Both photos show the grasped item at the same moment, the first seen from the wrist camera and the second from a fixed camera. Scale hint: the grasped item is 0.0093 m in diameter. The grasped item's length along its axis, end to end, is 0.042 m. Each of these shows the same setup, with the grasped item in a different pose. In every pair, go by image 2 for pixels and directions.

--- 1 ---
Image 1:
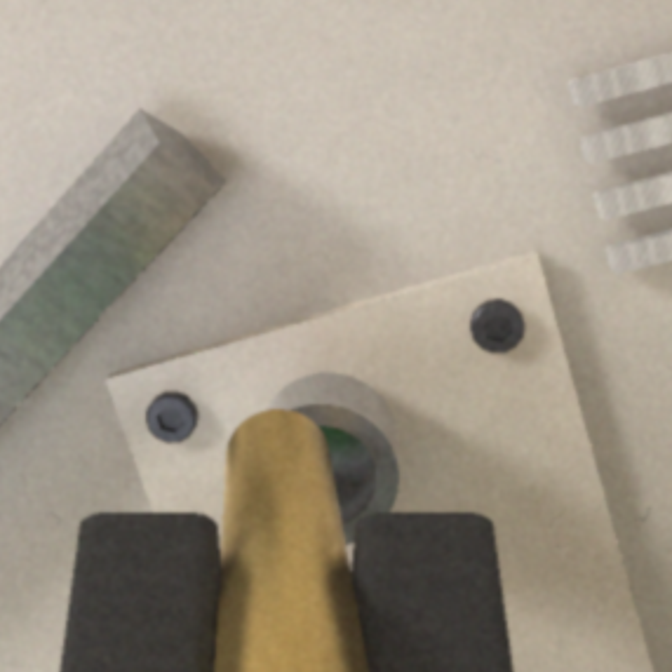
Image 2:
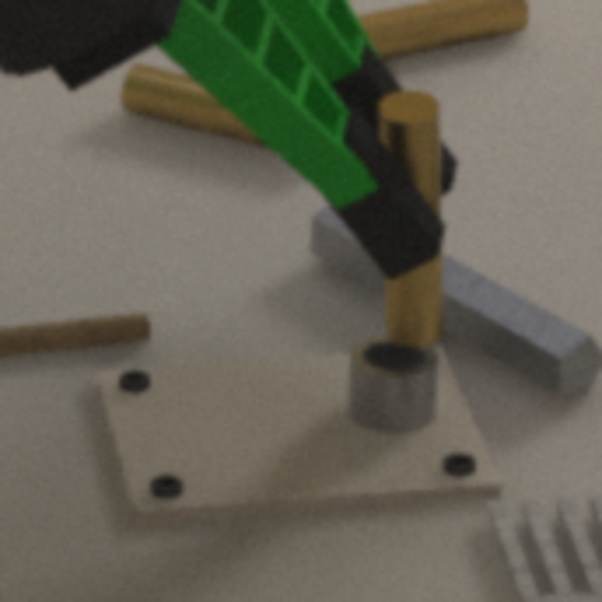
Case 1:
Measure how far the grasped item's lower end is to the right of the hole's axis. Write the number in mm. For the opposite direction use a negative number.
3.1
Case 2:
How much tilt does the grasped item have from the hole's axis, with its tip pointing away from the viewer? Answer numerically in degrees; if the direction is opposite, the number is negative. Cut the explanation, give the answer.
7
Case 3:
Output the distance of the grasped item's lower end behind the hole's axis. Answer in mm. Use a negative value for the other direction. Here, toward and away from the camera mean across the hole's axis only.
3.6
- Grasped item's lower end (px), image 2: (414, 329)
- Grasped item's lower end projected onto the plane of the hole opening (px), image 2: (414, 345)

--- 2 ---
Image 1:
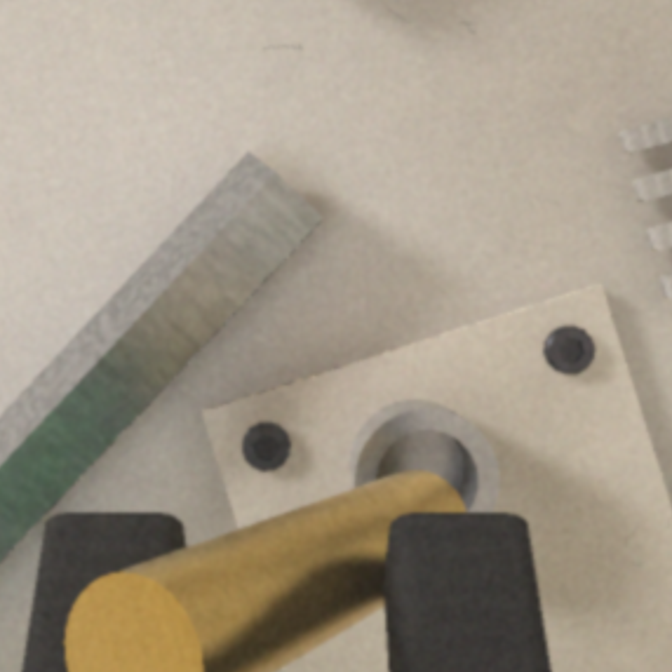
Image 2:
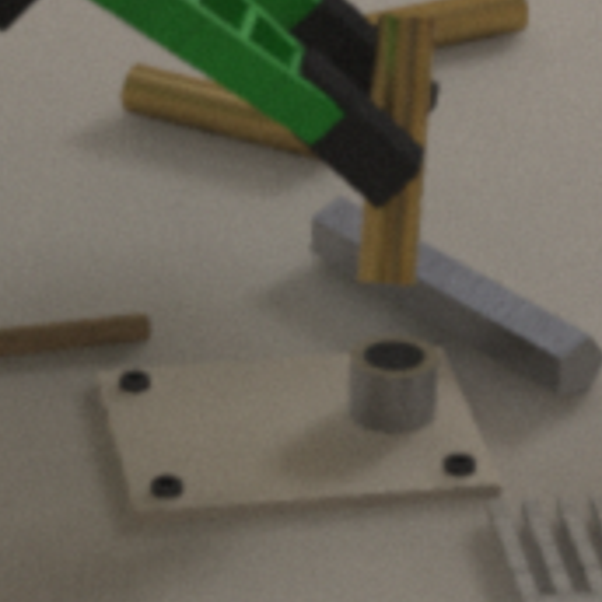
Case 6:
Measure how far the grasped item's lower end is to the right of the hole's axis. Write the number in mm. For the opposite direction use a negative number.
-1.6
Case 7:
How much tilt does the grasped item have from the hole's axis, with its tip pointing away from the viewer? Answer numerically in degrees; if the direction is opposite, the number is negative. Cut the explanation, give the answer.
-28
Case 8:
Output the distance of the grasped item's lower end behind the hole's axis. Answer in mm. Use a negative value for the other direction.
2.4
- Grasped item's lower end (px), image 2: (386, 283)
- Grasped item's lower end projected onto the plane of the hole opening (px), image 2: (384, 348)

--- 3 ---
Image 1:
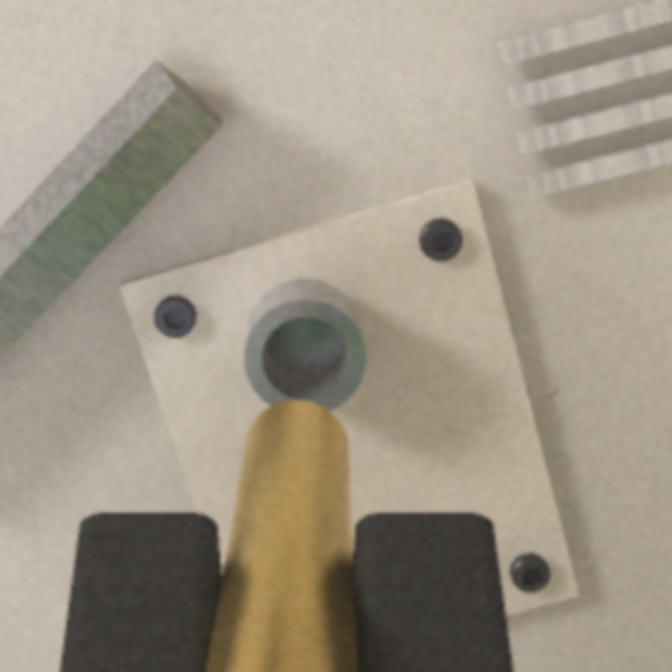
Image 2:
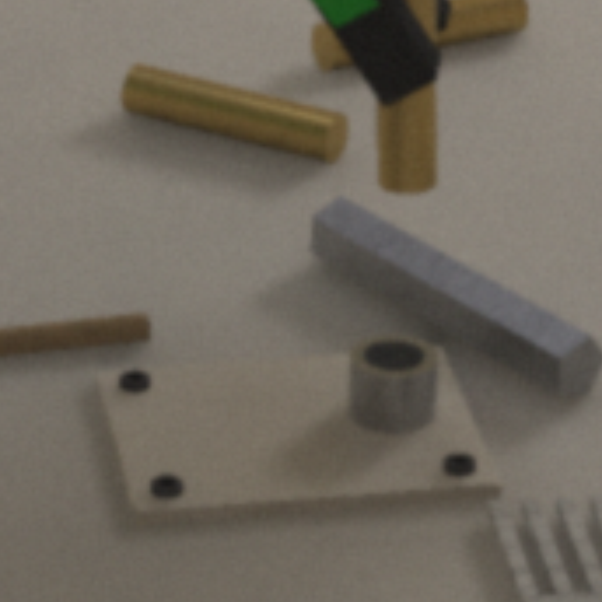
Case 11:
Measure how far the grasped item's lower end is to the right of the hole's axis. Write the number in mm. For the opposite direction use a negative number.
1.2
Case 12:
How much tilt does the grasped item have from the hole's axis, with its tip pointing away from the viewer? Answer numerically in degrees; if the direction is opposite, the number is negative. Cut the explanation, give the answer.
-2
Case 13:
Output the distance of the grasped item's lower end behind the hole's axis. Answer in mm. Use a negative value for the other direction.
1.1
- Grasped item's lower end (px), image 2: (407, 182)
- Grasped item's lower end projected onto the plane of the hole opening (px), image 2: (401, 352)
